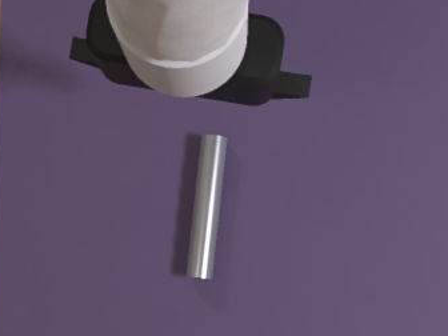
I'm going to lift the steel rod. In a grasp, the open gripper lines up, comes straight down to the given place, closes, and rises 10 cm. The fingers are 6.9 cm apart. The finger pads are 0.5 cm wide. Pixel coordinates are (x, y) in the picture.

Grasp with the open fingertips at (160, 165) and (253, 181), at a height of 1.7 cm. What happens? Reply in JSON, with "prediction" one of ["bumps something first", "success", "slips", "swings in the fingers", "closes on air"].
{"prediction": "slips"}
